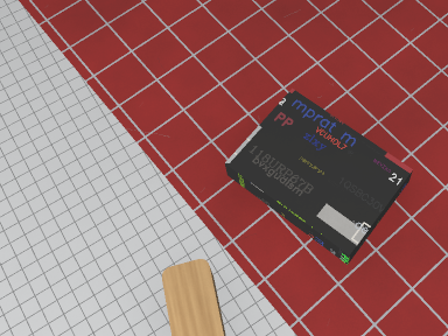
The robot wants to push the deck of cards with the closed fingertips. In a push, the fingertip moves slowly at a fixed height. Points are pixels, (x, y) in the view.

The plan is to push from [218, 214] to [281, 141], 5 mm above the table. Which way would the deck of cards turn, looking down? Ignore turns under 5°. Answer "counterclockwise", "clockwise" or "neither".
clockwise
